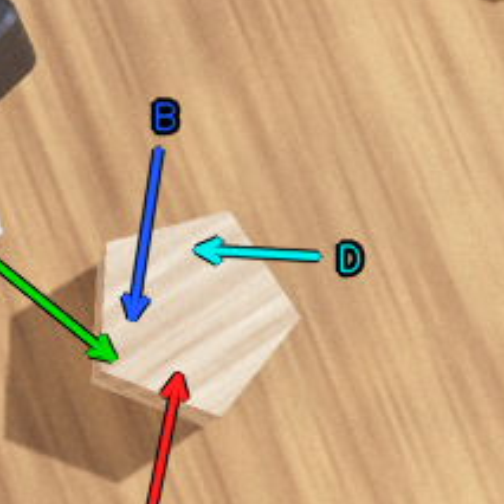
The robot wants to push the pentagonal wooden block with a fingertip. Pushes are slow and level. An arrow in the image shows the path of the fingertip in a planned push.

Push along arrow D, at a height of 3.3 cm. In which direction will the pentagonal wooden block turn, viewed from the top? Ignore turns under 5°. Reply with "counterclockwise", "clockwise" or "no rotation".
counterclockwise
